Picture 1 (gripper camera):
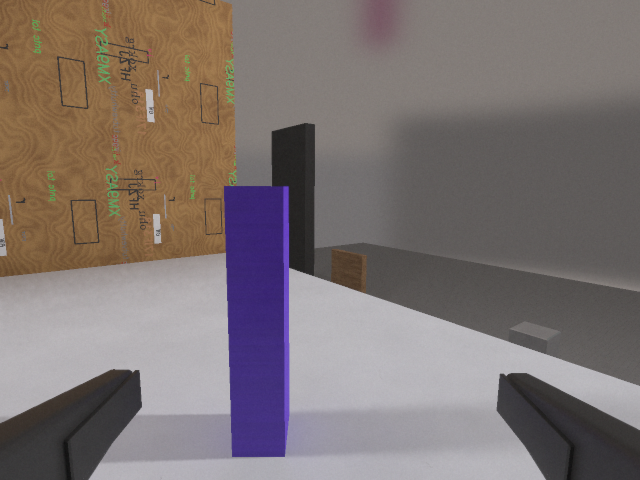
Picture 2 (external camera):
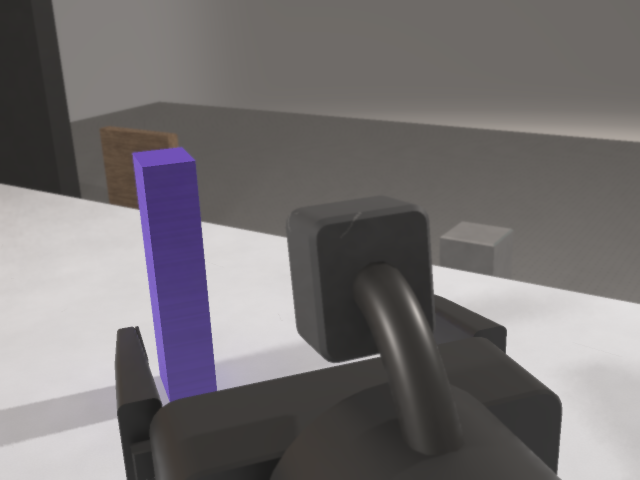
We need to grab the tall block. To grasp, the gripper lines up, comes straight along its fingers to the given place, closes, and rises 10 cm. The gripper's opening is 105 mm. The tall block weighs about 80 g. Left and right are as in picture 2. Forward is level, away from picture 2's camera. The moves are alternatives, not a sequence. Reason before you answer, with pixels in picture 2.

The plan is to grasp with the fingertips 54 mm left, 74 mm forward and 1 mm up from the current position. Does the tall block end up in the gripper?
Open fingertips: (64, 271) and (266, 240)
Their height above the table: 62 mm
Way in: clear.
The fingers overlap it by 41 mm from their tips.
Width at the pads: 23 mm
Once gripped, the pads press on it head-on.
Weight: about 80 g
Center of mass: (176, 276)
The pads can hold that.
Answer: Yes

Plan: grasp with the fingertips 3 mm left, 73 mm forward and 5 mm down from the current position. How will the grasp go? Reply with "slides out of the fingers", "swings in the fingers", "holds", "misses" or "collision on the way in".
Open fingertips: (168, 280) and (362, 248)
Their height above the table: 56 mm
Way in: a finger hits the tall block at (161, 306).
Answer: collision on the way in
